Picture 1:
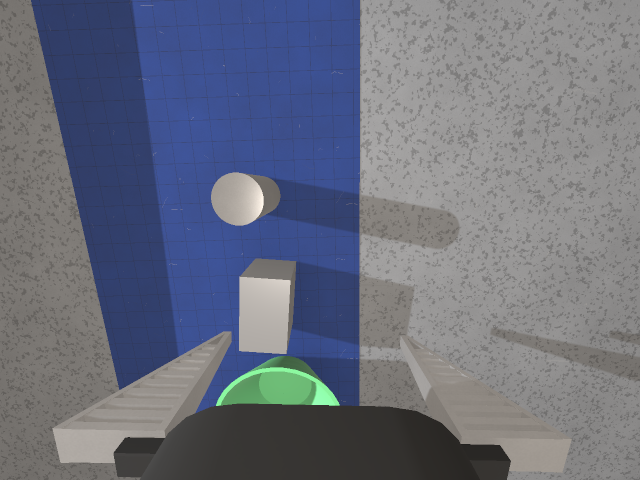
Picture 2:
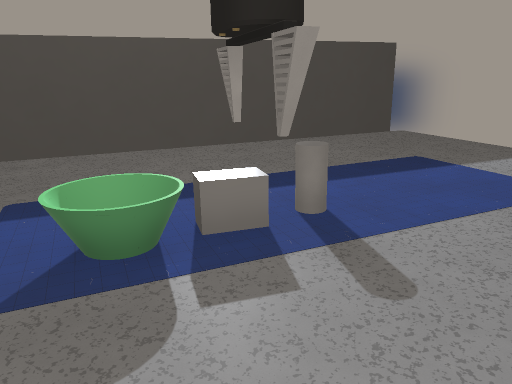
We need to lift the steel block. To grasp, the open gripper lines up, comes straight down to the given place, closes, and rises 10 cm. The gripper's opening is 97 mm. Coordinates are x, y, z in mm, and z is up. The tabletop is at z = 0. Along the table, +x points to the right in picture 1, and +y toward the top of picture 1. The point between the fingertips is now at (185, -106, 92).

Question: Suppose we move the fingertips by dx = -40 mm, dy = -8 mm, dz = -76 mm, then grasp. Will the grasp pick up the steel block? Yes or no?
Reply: Yes

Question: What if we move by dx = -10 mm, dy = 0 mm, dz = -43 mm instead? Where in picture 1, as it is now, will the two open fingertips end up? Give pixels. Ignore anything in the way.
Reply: (237, 303) and (369, 306)

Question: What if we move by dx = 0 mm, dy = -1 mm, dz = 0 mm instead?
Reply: (231, 337) and (400, 341)
